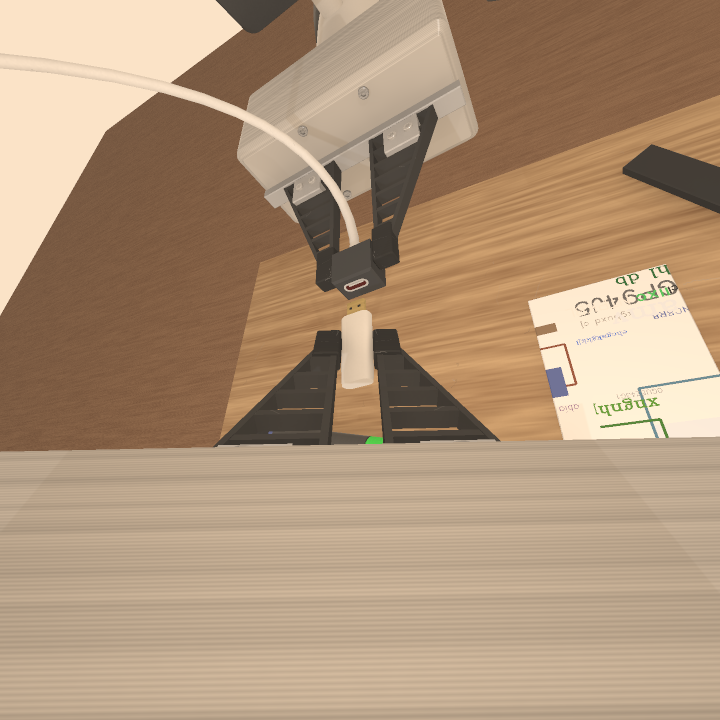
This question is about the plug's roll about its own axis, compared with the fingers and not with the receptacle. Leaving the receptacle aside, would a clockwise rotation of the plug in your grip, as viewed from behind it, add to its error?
No
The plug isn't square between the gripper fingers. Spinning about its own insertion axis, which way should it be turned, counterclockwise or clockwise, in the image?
clockwise
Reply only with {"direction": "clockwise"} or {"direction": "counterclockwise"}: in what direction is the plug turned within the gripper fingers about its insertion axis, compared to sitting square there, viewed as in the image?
{"direction": "counterclockwise"}
